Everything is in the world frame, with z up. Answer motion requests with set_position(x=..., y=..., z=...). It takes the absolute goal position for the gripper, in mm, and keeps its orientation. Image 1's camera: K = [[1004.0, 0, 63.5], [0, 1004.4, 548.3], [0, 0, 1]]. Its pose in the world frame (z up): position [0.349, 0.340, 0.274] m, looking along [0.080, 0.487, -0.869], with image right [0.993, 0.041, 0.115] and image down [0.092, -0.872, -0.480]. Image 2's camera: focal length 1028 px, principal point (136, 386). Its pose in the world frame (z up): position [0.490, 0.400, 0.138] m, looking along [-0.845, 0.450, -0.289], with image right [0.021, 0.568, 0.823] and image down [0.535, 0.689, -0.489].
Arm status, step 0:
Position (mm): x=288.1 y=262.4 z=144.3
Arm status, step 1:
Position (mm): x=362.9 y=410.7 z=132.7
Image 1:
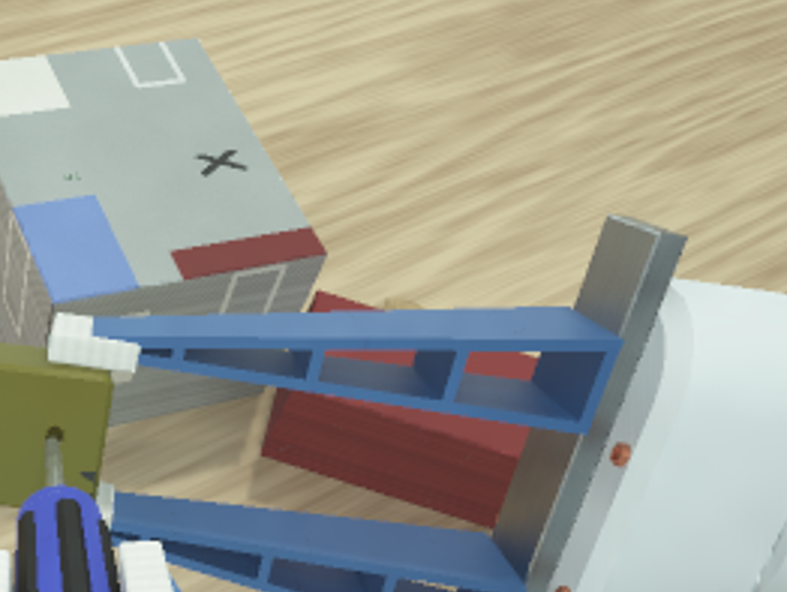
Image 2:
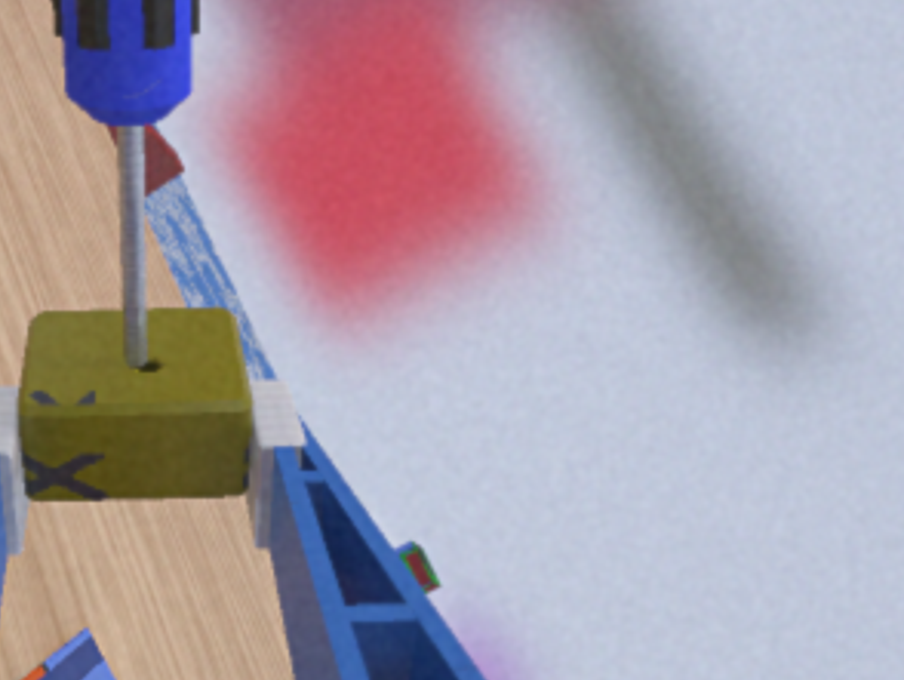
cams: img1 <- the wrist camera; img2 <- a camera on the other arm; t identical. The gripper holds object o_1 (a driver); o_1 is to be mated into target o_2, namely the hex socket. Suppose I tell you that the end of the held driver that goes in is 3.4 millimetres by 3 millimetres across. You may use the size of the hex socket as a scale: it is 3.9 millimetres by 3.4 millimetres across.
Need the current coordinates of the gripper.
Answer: x=362.9 y=410.7 z=132.7
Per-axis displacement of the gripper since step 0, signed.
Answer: x=74.8 y=148.3 z=-11.6
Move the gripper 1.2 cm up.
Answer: set_position(x=362.9, y=410.7, z=144.7)
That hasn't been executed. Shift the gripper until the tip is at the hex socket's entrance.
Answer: set_position(x=363.4, y=411.9, z=134.2)
